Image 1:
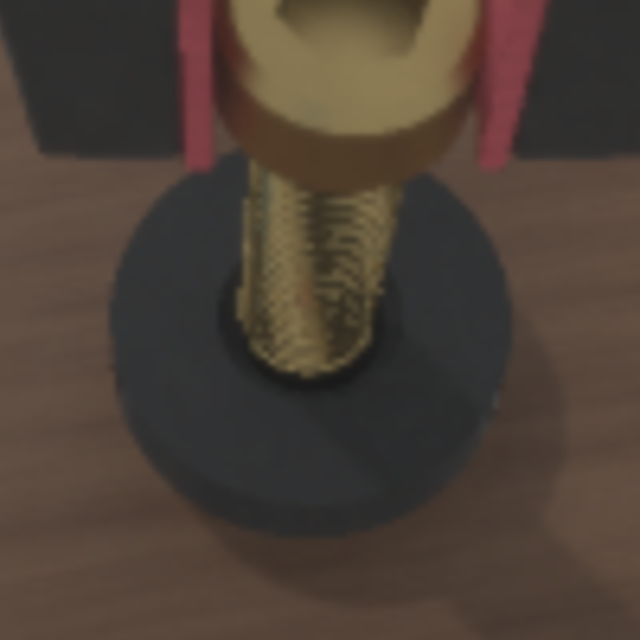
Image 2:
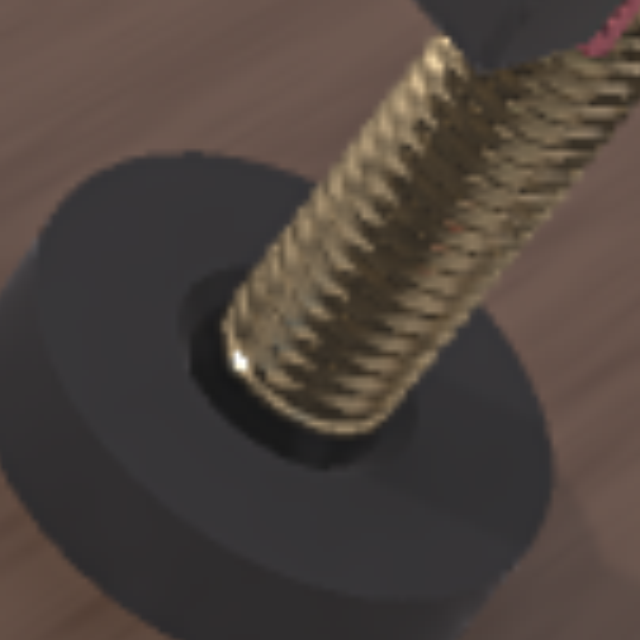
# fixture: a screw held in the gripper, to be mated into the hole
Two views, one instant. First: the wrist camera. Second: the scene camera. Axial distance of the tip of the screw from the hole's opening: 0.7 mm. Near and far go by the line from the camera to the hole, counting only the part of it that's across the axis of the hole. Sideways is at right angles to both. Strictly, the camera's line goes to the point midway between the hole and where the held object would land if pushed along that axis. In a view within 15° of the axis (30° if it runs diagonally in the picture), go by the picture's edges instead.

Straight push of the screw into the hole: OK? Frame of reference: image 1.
Yes. It's lined up and straight, so slide it straight in.
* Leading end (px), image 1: (306, 315)
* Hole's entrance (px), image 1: (311, 315)
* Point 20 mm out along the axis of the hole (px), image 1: (327, 140)
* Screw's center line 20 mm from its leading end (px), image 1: (331, 146)
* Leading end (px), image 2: (303, 364)
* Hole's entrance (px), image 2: (297, 368)
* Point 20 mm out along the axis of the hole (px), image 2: (534, 41)
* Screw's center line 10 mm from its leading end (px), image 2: (426, 208)
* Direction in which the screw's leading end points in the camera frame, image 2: [-0.46, 0.67, 0.58]
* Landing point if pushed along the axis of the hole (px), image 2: (296, 374)
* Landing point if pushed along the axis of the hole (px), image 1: (305, 320)
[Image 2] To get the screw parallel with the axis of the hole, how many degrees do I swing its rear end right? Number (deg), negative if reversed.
-2
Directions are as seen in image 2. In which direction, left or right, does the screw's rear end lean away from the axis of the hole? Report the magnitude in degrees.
Right, 2 deg
